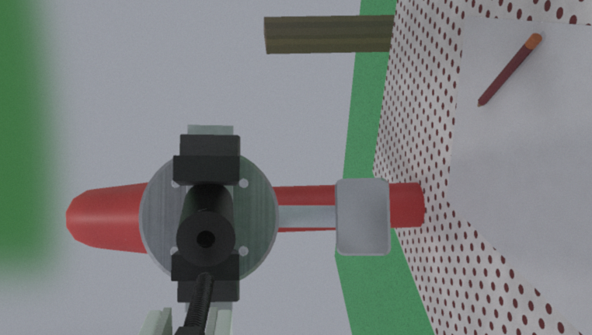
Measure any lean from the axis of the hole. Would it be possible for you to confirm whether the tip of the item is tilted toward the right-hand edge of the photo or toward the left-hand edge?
It is tilted toward the right-hand edge.

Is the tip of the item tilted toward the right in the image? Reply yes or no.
yes

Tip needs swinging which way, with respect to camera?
Toward the camera.

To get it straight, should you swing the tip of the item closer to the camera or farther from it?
closer

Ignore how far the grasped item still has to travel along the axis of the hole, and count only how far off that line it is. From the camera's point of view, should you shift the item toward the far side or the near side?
The near side

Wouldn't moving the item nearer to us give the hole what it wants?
Yes

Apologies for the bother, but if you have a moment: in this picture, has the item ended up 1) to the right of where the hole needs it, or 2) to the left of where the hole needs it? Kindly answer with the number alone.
1
